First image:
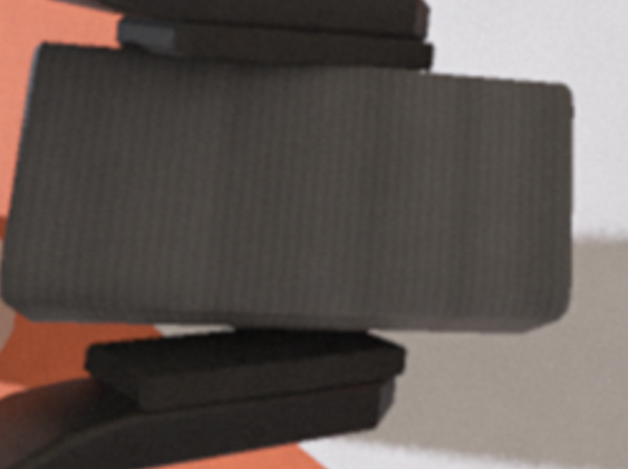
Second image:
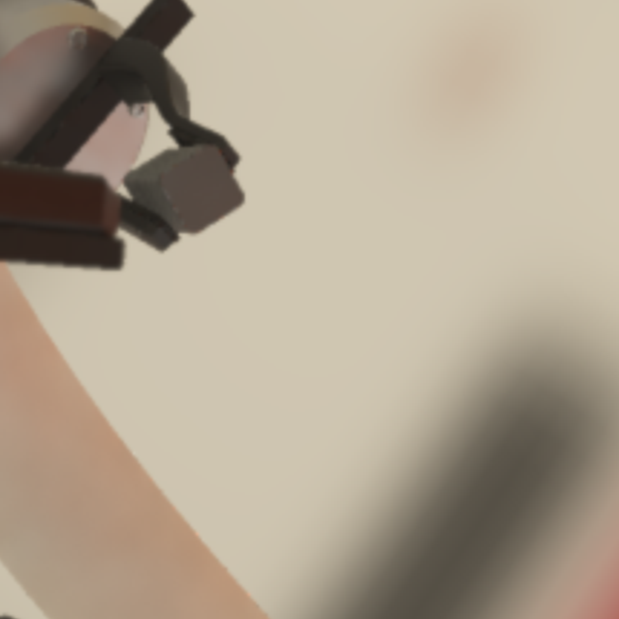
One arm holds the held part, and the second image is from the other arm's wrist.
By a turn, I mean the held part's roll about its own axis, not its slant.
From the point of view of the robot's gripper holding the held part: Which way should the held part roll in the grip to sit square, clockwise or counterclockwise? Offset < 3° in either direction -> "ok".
Clockwise
